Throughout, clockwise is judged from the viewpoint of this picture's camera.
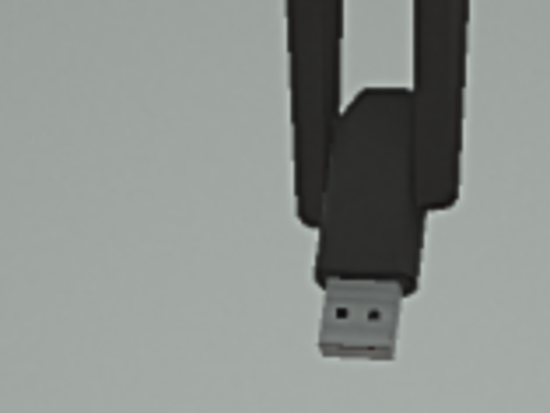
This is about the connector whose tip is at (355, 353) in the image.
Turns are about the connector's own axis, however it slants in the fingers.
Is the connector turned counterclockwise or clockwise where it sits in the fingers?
Clockwise
